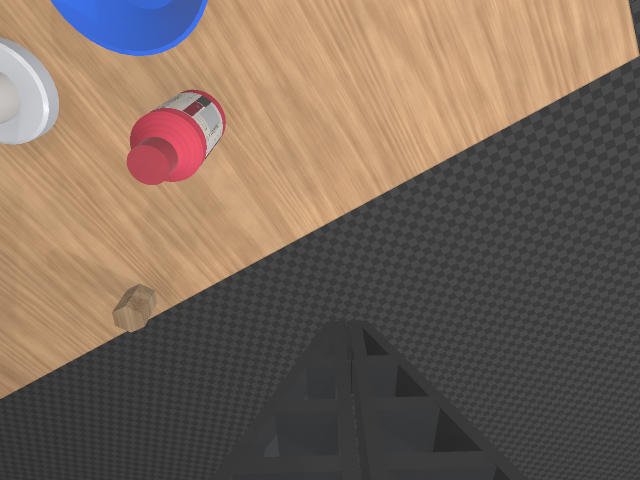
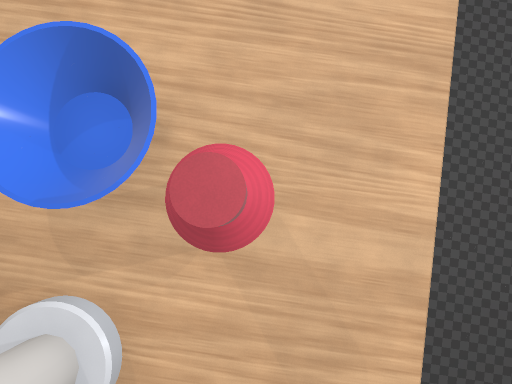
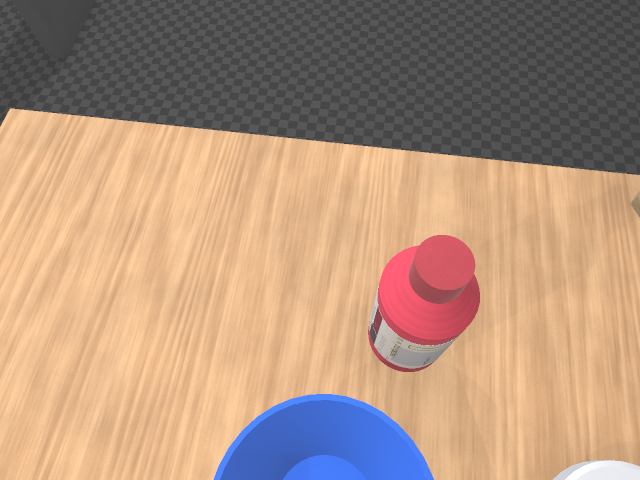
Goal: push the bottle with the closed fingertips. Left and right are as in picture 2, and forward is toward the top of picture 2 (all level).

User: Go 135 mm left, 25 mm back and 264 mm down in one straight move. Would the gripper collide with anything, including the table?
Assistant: No.
